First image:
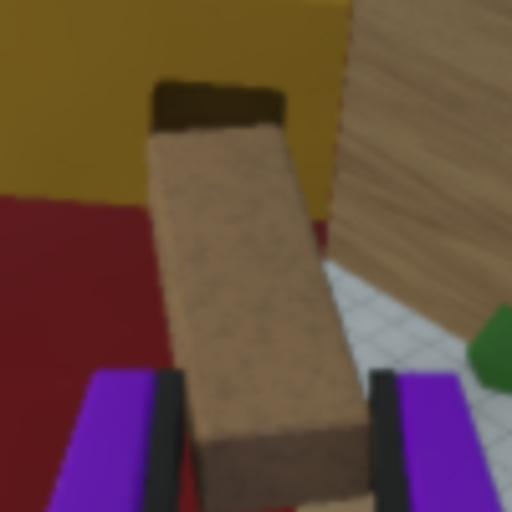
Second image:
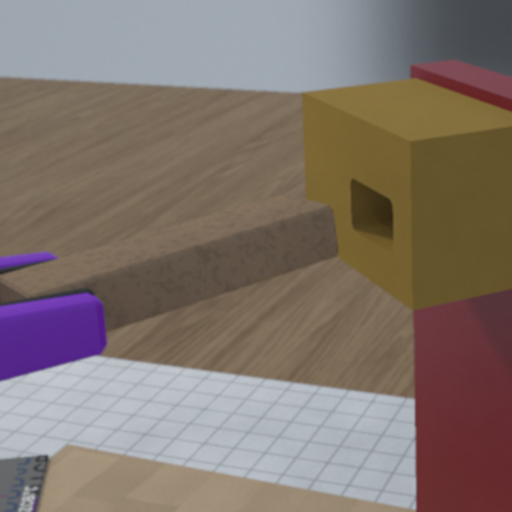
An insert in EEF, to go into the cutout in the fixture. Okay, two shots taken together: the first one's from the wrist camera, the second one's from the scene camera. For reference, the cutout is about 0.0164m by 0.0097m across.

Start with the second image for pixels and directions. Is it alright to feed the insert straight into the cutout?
Not yet. Tilt the insert's rear end 6° up in the image and 8° farther from the camera, pivoting on its leading end. Roll it 5° clockwise, as seen from its rear end. Then push it straight in.
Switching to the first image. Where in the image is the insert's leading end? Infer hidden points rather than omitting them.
[214, 161]
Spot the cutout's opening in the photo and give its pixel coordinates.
[218, 120]
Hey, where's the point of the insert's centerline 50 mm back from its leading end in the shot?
[285, 462]
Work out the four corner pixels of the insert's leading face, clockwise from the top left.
[150, 136], [278, 126], [277, 186], [151, 196]
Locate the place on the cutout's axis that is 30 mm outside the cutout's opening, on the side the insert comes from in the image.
[208, 248]
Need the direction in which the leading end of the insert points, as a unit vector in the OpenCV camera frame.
[-0.16, -0.35, 0.92]
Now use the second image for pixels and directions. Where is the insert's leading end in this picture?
[311, 224]
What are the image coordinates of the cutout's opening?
[371, 215]
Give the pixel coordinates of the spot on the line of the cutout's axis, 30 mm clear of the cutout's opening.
[205, 244]
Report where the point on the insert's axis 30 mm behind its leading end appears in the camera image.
[149, 273]
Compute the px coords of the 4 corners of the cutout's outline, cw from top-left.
[350, 176], [392, 200], [393, 255], [351, 228]
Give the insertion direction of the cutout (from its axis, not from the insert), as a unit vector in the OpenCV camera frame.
[0.89, -0.14, 0.44]
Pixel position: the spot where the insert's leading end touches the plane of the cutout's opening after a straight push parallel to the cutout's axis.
[371, 213]
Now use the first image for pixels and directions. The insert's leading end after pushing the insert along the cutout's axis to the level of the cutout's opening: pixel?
[218, 118]
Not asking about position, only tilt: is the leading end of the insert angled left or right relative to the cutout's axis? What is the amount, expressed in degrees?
left, 9°
